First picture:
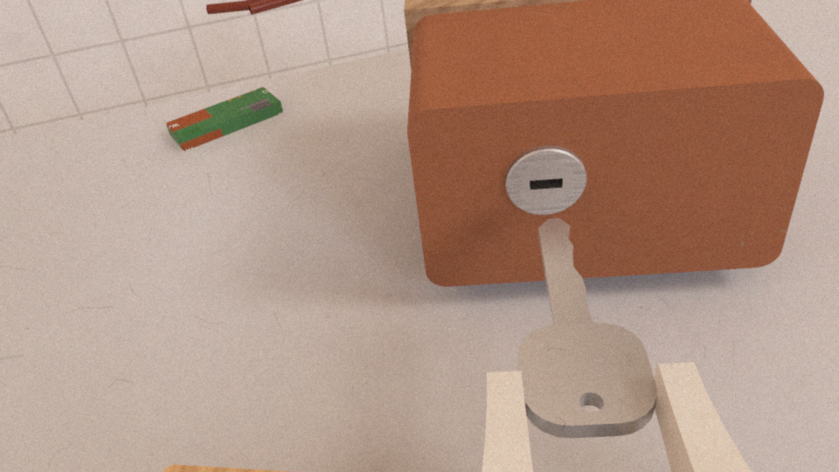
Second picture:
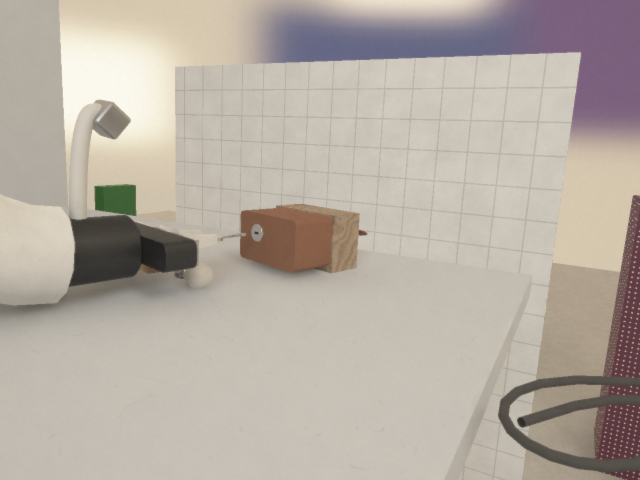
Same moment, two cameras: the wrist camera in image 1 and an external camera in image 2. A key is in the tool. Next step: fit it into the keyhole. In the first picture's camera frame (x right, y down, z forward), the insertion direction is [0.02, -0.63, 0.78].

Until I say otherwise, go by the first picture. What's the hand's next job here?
It's lined up and straight, so push it straight in.
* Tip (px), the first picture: [553, 222]
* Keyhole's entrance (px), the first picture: [546, 184]
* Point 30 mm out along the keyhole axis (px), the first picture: [562, 266]
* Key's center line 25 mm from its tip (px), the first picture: [569, 300]
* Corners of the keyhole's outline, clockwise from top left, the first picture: [529, 180], [562, 178], [562, 187], [529, 189]
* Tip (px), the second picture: [245, 234]
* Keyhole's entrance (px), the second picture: [256, 232]
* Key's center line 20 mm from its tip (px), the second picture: [230, 235]
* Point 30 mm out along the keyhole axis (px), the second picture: [234, 235]
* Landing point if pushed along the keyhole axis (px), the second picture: [256, 232]
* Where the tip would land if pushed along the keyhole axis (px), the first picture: [546, 183]
